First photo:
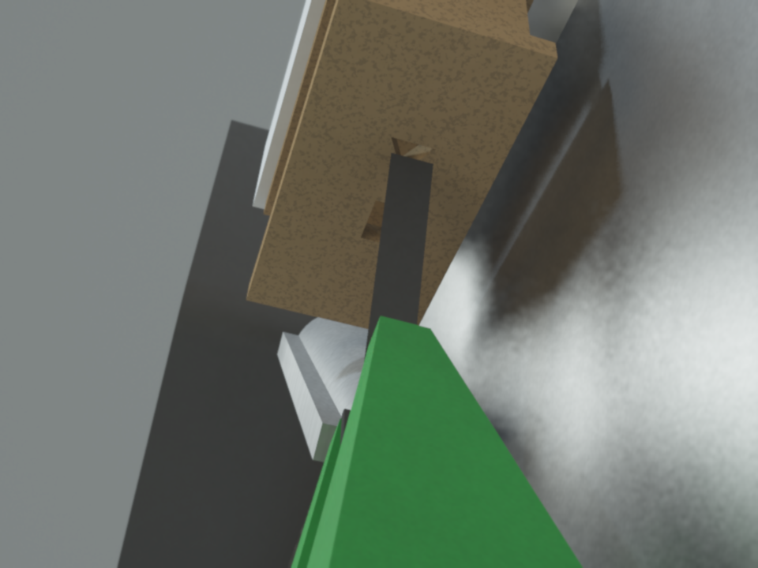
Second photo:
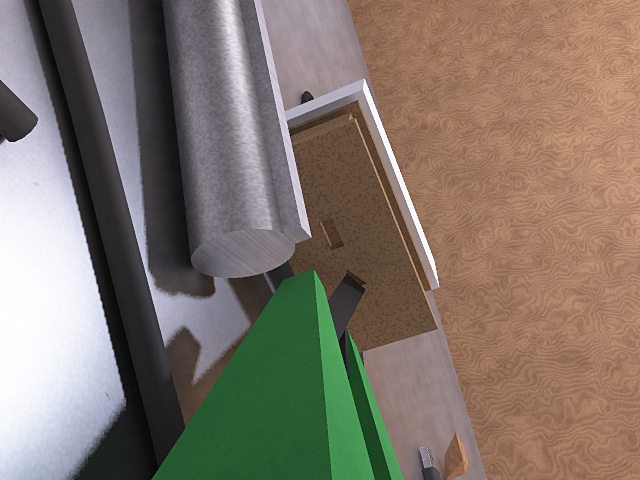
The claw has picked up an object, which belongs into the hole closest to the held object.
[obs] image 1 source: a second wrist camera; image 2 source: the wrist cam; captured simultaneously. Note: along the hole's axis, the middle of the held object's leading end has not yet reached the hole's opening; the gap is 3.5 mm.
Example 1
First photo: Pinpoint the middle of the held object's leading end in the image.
[408, 165]
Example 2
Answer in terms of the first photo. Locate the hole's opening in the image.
[408, 153]
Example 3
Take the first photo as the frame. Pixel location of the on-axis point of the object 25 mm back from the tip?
[394, 285]
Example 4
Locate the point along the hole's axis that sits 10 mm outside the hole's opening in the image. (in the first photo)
[407, 188]
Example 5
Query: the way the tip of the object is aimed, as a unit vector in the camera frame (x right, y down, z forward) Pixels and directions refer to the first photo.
[0.11, -0.86, 0.49]
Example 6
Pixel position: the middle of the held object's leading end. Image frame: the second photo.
[351, 286]
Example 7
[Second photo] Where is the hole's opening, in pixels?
[352, 281]
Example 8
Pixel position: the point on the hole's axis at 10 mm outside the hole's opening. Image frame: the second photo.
[351, 296]
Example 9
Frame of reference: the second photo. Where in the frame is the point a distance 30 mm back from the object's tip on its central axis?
[335, 312]
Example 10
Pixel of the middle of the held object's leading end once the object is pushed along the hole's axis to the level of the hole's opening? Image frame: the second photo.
[352, 281]
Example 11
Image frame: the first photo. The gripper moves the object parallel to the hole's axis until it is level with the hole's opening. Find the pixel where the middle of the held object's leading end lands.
[409, 153]
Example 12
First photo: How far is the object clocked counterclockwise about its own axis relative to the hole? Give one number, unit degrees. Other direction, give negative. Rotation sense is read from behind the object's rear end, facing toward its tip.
0
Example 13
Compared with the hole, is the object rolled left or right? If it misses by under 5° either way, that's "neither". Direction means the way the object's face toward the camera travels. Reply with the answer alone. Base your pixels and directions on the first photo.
neither
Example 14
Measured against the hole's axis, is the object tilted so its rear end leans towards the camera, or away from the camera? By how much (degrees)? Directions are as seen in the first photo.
away, 15°
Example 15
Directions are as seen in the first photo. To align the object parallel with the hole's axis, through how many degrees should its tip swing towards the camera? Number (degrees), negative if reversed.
-15
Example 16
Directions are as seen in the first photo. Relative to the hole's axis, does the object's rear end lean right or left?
left
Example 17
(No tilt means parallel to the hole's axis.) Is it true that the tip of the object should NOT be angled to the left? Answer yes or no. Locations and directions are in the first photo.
no
